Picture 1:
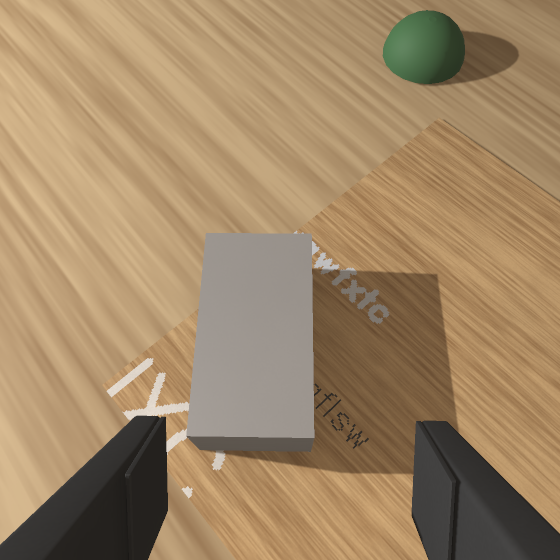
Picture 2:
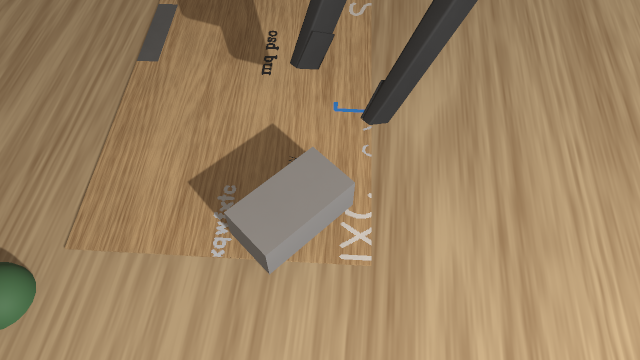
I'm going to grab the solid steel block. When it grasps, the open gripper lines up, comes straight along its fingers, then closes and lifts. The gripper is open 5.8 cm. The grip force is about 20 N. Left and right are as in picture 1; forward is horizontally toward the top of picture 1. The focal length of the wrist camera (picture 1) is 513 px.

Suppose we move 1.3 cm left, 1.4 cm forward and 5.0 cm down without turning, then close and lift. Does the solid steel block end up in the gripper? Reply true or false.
false
